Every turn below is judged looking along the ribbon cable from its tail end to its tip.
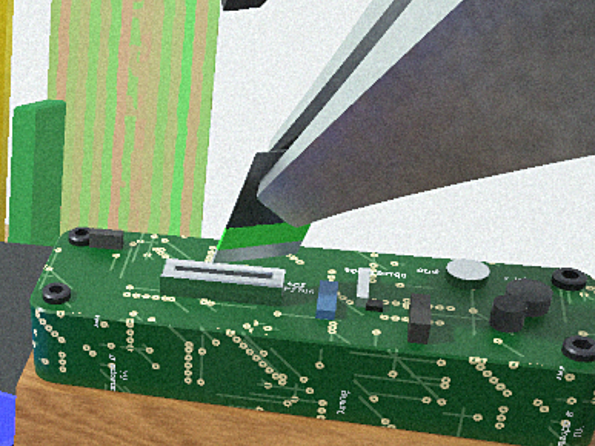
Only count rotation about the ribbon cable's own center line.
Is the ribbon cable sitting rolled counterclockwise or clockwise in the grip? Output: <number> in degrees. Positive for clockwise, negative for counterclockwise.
-32
